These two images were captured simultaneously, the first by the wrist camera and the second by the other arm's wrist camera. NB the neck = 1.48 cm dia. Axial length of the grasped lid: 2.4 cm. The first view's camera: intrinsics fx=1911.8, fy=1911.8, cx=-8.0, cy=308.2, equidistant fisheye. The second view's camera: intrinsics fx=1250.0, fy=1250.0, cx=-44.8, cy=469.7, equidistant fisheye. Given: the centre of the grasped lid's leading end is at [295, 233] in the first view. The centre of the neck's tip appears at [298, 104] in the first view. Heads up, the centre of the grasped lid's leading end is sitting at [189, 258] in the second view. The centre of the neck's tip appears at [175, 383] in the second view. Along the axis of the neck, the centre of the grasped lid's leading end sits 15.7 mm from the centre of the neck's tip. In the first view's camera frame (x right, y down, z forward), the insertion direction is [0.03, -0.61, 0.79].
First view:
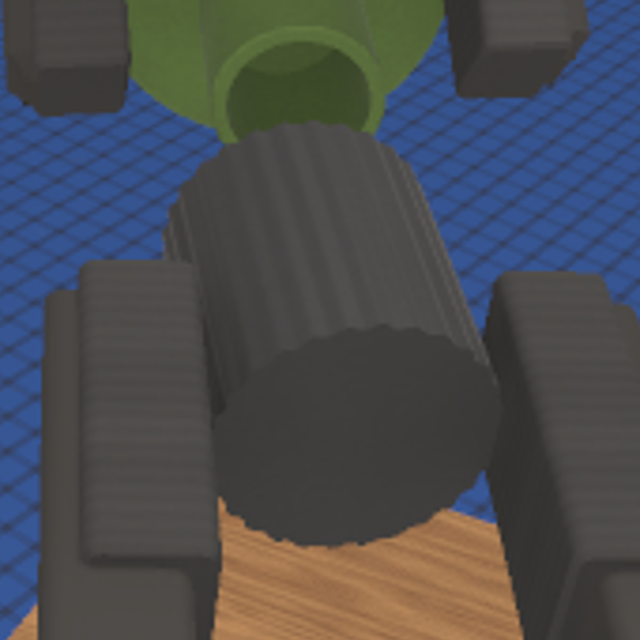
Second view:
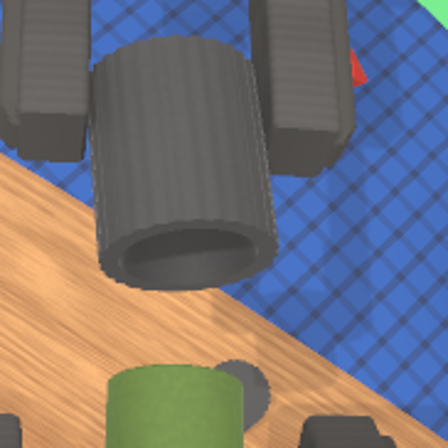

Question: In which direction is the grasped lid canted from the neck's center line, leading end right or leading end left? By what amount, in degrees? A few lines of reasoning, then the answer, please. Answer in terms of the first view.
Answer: Leading end at [295, 233]
20 mm back along its center line: [346, 407]
If it were straight, that would be at [322, 402]
The difference has a component of 22.9 px right
At about 14.45 px/mm, that's 22.9 / 14.45 = 1.6 mm
Its rear end leans asin(1.6 / 20) = 5° that way, so its leading end points left
Final answer: left, 5°

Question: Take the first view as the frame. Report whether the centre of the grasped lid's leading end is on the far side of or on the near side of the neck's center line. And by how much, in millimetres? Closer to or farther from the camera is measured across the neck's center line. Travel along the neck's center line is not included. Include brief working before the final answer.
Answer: The first view: leading end at [295, 233], neck at [298, 104]
The second view: leading end at [189, 258], neck at [175, 383]
Let g be the gap along the axis, d the offset away from the first view's camera, and s the offset to the right in the first view
s ≈ -2.1 mm
In the first view it looks 9.6 mm out along the axis: 0.54 g + 0.84 d + 0.01 s = 9.6
In the second view it looks 14.4 mm out along the axis: 0.96 g - 0.27 d + 0.1 s = 14.4
Solving: g = 15.6 mm, d = 1.4 mm
Final answer: far side, 1.4 mm

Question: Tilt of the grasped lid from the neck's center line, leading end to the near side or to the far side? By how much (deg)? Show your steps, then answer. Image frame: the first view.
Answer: Leading end at [295, 233]
20 mm back along its center line: [346, 407]
If it were straight, that would be at [322, 402]
The difference has a component of 9.9 px to the far side
At about 10.87 px/mm, that's 9.9 / 10.87 = 0.9 mm
Its rear end leans asin(0.9 / 20) = 3° that way, so its leading end points to the near side
Final answer: near side, 3°

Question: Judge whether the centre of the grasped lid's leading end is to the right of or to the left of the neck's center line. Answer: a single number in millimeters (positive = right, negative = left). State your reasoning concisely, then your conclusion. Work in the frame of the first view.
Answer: Leading end at [295, 233], neck at [298, 104]
Gap along the axis ≈ 15.7 mm
Pushed straight on, it lands at [276, 124]
Its miss has a component of 25.6 px left
Scale that way ≈ 11.94 px/mm
Offset = 25.6 / 11.94 = 2.1 mm
Final answer: -2.1
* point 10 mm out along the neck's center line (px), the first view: [311, 171]
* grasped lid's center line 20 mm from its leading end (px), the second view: [172, 106]
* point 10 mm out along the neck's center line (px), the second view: [176, 297]
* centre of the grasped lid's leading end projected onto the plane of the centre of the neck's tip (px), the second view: [188, 389]

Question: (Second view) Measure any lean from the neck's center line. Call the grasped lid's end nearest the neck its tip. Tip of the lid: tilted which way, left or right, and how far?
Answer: 5° to the right

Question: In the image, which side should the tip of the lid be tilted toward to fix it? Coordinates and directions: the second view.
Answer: Left
